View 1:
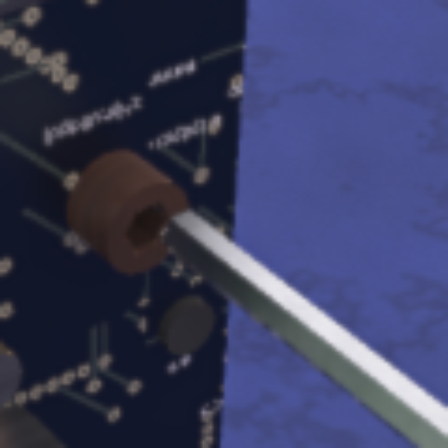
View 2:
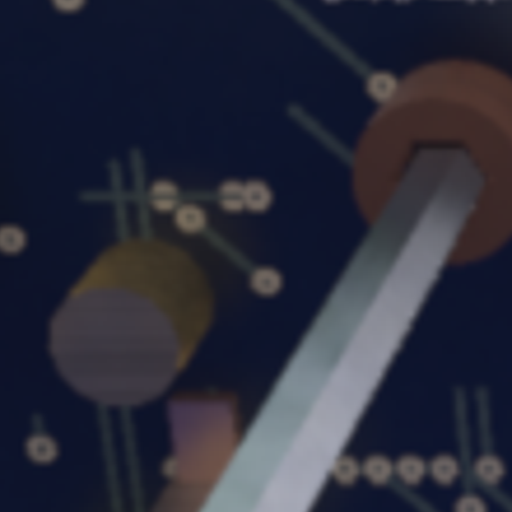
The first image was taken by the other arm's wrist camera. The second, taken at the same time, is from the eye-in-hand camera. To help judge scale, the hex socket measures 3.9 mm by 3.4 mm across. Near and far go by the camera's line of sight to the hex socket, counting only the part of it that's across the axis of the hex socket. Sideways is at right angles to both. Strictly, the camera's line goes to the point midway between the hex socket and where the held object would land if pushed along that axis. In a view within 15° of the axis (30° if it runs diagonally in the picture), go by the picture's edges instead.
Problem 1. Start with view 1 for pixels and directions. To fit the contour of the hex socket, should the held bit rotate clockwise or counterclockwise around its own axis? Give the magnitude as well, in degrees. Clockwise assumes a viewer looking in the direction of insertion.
0.0°
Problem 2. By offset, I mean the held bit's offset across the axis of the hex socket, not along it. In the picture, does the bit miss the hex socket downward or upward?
It misses upward in the picture.
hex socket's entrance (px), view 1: (148, 228)
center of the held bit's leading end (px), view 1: (178, 230)
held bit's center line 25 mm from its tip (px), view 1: (399, 404)
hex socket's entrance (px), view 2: (440, 181)
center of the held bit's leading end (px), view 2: (445, 180)
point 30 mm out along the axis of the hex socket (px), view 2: (284, 449)
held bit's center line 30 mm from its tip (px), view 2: (288, 454)
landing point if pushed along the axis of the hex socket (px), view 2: (457, 160)
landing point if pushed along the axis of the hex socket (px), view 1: (157, 213)
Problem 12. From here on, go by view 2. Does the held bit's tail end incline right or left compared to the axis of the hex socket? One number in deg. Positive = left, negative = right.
-0.1
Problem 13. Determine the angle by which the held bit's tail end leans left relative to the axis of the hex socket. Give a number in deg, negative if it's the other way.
-0.1
